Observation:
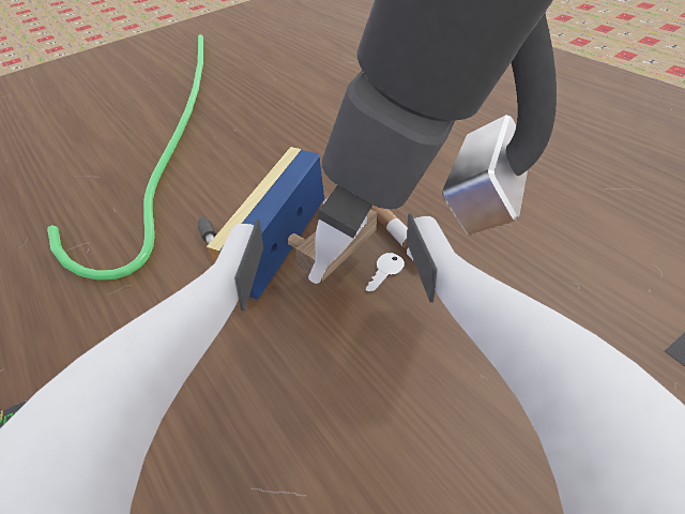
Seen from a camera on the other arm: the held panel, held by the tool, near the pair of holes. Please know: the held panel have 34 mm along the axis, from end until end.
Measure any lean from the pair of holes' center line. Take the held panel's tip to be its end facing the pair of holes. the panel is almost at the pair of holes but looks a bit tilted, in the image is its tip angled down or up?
its tip is angled up.
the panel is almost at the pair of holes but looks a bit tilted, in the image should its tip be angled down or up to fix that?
its tip should be angled down.
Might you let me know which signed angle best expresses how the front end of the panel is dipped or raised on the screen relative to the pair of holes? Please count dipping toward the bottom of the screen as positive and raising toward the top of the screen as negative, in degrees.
-12°
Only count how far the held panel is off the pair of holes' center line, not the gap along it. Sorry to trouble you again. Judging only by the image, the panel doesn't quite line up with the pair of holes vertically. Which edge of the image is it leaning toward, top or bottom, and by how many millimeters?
Top, 8.6 mm
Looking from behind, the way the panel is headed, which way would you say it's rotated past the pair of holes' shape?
Clockwise.
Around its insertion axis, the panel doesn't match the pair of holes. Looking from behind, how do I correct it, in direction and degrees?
Counter-clockwise by 4°
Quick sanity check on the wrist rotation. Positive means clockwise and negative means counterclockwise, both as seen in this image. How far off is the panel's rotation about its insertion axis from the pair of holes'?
4°
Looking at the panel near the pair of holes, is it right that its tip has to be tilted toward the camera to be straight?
Yes
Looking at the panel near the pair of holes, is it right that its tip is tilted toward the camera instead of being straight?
No
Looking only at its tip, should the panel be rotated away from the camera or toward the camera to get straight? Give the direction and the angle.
Toward the camera, 9°
